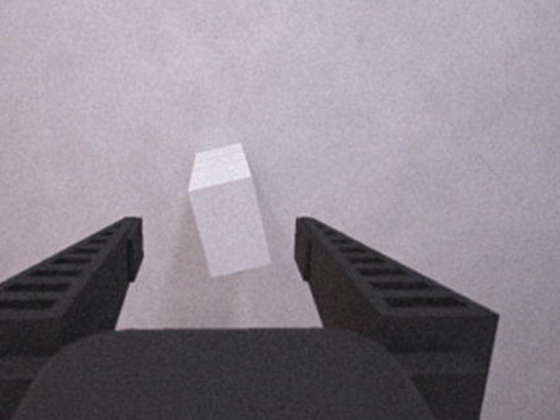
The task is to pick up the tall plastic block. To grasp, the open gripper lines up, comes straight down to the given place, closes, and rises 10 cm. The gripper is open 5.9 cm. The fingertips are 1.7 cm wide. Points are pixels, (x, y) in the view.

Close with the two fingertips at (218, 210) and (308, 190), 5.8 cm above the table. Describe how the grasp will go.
A finger hits the tall plastic block on the way in.
